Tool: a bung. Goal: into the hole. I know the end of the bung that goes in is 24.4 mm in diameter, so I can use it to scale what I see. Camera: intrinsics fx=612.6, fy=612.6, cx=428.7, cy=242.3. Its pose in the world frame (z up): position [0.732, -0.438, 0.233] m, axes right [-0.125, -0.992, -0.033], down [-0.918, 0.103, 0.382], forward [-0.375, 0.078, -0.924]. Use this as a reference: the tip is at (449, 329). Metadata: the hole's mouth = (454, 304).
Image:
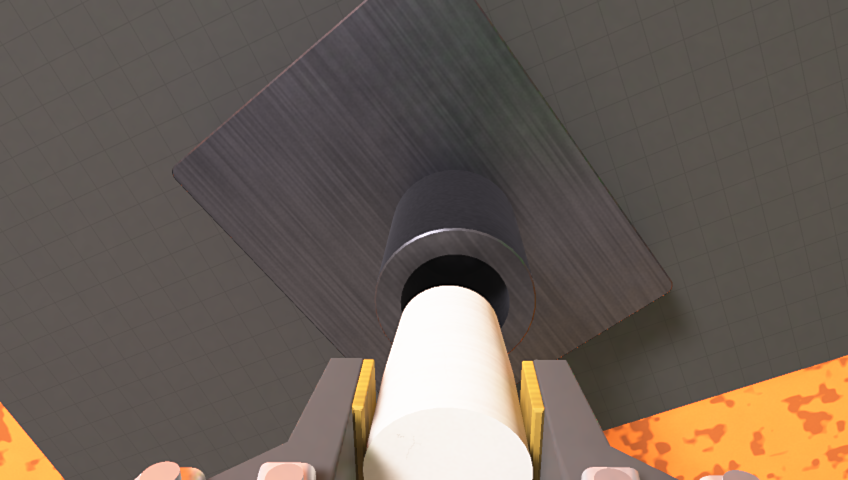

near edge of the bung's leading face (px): (448, 285)
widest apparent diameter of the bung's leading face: 98 px
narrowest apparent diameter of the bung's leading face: 83 px
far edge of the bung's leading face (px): (449, 369)
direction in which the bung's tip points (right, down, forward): [0.04, -0.42, 0.90]
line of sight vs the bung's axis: 33°
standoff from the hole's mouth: 10.7 mm
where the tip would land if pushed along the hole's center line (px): (449, 304)
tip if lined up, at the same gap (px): (455, 328)

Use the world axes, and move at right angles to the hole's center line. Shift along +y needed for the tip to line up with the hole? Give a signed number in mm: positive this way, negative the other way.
-1.3

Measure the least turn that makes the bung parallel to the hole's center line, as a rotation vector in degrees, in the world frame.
[0, 3, 0]

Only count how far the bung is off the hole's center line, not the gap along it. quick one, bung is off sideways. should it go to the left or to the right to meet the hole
to the right

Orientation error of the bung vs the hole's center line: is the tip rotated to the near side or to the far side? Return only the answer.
near side

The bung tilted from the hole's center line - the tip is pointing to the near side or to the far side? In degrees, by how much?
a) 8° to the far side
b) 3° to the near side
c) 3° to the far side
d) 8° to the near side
b

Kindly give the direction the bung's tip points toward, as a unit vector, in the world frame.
[0.05, -0.01, -1.00]

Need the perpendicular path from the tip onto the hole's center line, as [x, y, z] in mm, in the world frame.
[0.1, -1.3, 0.0]
